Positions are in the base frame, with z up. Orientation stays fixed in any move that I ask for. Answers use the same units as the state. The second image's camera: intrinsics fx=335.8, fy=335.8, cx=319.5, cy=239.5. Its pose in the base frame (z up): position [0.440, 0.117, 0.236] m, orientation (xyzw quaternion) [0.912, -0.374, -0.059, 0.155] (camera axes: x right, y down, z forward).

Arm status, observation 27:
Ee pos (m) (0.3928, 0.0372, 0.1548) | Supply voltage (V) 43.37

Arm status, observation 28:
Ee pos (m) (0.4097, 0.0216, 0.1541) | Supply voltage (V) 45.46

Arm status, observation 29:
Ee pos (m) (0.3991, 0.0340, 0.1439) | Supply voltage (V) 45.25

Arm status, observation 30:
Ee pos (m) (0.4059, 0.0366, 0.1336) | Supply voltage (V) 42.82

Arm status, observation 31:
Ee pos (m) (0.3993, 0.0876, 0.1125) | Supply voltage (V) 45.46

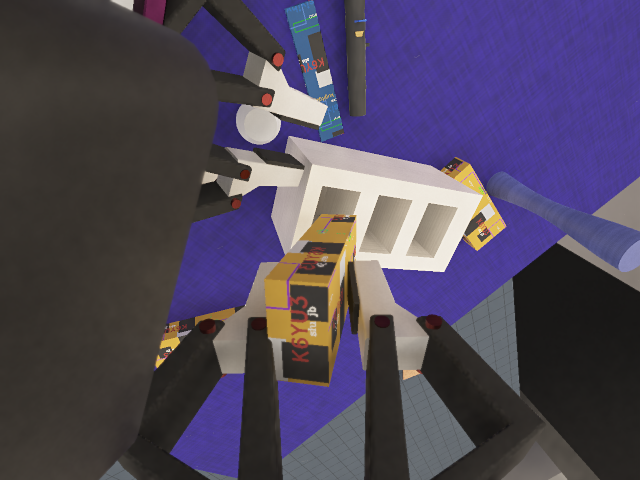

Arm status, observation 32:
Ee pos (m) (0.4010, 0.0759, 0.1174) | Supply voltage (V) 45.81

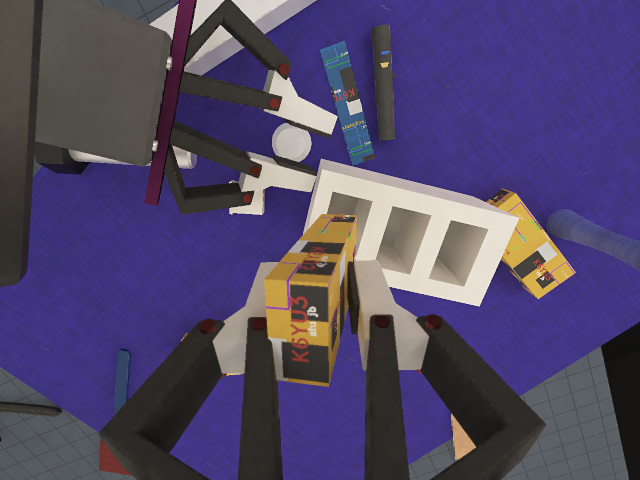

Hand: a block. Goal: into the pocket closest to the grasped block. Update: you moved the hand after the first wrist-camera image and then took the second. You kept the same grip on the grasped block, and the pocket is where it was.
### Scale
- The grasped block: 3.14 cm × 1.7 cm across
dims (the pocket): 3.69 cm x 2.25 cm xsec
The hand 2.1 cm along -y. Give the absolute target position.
(0.4010, 0.0549, 0.1174)
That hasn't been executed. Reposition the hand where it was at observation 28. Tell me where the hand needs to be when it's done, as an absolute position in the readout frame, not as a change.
(0.4097, 0.0216, 0.1541)
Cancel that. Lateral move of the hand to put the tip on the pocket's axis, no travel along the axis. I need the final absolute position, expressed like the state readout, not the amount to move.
(0.4054, 0.0743, 0.1174)
